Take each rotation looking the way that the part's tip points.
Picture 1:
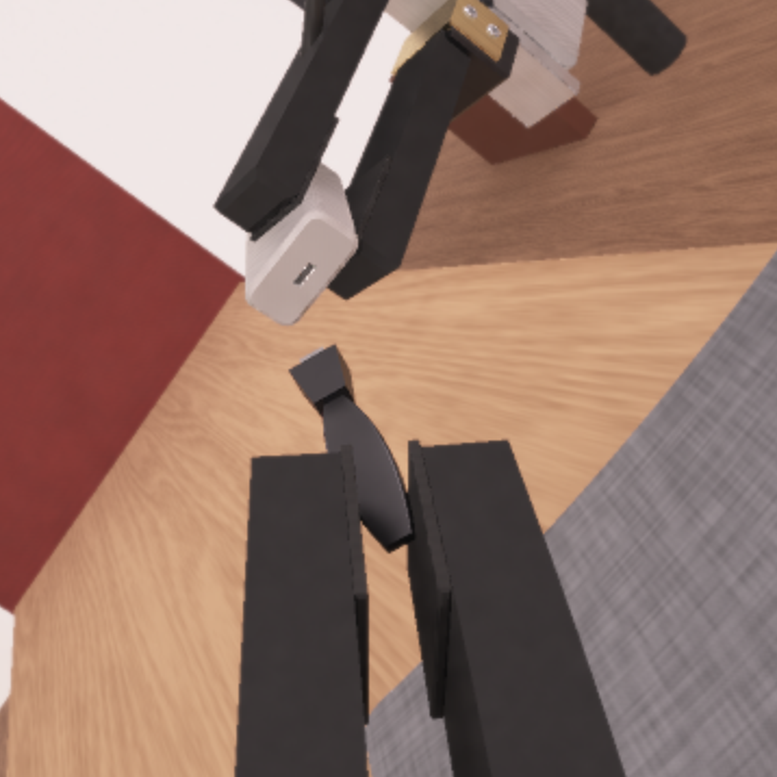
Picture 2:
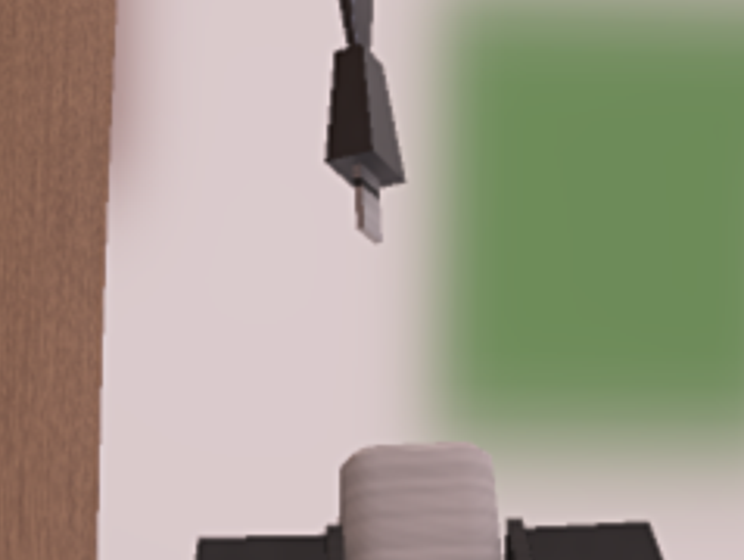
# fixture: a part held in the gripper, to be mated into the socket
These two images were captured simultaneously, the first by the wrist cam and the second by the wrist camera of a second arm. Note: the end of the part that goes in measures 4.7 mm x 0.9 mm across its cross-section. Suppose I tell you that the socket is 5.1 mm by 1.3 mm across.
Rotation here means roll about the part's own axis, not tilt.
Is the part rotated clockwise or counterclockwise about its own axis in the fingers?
counterclockwise
